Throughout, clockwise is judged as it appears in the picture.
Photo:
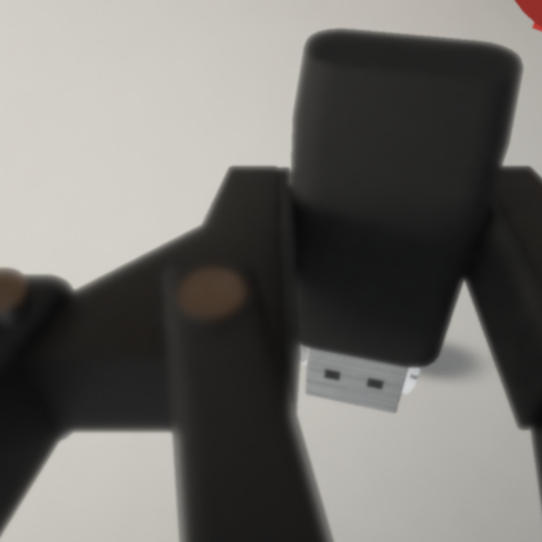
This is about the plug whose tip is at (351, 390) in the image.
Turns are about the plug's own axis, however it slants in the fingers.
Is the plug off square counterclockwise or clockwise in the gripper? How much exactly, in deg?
14 degrees clockwise
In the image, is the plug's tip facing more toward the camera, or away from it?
Away
